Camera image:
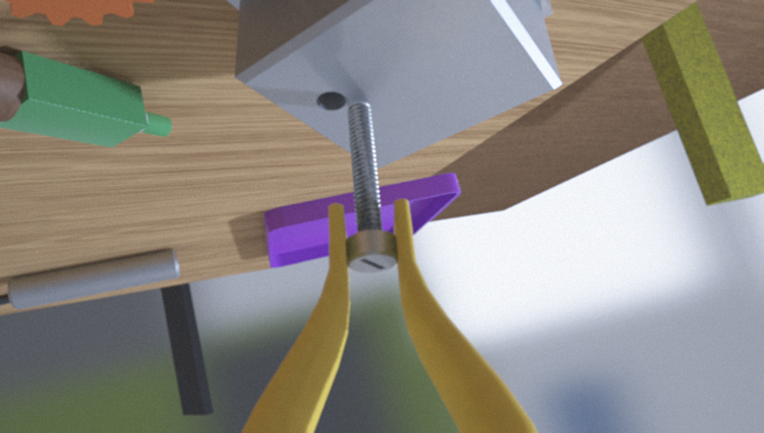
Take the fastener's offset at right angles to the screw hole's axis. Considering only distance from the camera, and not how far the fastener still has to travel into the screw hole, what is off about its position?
It is too far from the camera
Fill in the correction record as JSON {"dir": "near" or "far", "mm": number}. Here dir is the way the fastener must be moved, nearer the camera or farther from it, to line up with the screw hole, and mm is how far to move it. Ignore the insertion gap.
{"dir": "near", "mm": 1.0}
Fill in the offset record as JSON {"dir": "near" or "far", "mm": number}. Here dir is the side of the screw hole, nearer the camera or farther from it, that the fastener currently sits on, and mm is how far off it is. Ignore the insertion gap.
{"dir": "far", "mm": 1.0}
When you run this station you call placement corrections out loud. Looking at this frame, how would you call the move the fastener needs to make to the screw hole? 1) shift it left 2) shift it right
1
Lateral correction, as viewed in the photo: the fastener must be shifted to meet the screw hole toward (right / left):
Left
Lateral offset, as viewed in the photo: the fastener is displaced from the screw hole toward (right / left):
Right
